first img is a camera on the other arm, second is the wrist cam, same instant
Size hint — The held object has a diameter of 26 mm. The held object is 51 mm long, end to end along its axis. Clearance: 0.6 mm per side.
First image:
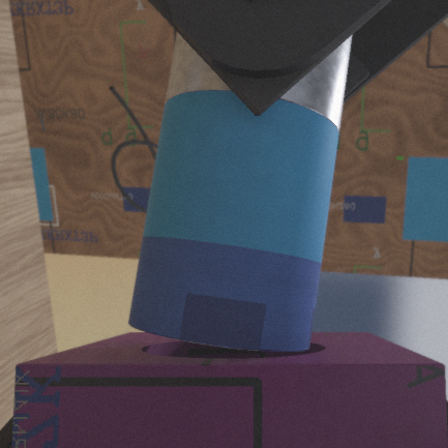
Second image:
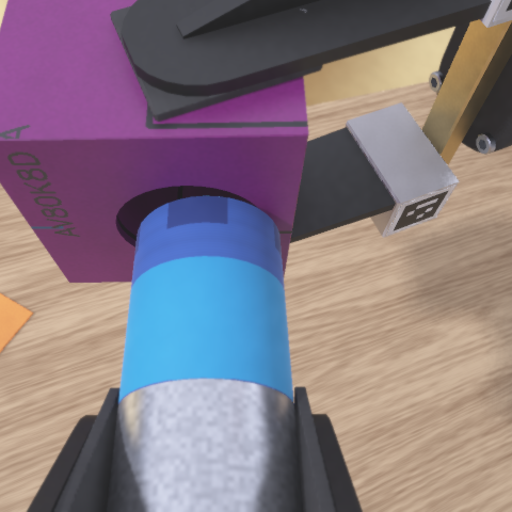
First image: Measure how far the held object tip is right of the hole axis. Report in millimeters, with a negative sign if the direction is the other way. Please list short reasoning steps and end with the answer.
Tip at (220, 336), hole at (234, 346)
Gap along the axis ≈ 1.8 mm
Pushed straight in, it lands at (219, 349)
Its miss has a component of 14.6 px left
Scale that way ≈ 6.86 px/mm
Offset = 14.6 / 6.86 = 2.1 mm
So: -2.1

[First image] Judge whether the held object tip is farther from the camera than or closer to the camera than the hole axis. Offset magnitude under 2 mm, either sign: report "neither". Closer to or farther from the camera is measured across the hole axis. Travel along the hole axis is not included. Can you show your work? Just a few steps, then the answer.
The first image: tip at (220, 336), hole at (234, 346)
The second image: tip at (208, 241), hole at (191, 228)
Let g be the gap along the axis, d the offset away from the first image's camera, and s the offset to the right in the first image
s ≈ -2.1 mm
In the first image it looks 1.5 mm out along the axis: 0.99 g + 0.1 d = 1.5
In the second image it looks 3.2 mm across the axis (right is positive): -0.98 d - 0.18 s = 3.2
Solving: g = 1.8 mm, d = -2.9 mm
So: Closer

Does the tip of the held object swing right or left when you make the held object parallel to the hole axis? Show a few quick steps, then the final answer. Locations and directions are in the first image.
Tip at (220, 336)
30 mm back along its center line: (250, 134)
If it were straight, that would be at (222, 133)
The difference has a component of 28.5 px right
At about 6.71 px/mm, that's 28.5 / 6.71 = 4.2 mm
Its rear end leans asin(4.2 / 30) = 8° that way, so its tip points left
So: Right

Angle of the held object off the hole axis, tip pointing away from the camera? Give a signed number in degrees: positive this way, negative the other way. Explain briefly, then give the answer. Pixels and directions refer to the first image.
If it were straight, the held object would be seen about 85° from end-on
It's seen about 84° from end-on
Its rear end leans 85 - 84 = 1° closer to the camera, so its tip points farther from the camera
So: 1
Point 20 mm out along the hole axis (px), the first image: (235, 214)
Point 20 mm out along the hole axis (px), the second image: (188, 334)
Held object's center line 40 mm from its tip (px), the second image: (206, 472)
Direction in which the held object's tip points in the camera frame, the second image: [-0.01, -0.81, 0.58]
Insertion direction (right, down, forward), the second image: [-0.01, -0.89, 0.46]
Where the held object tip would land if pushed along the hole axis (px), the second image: (208, 232)
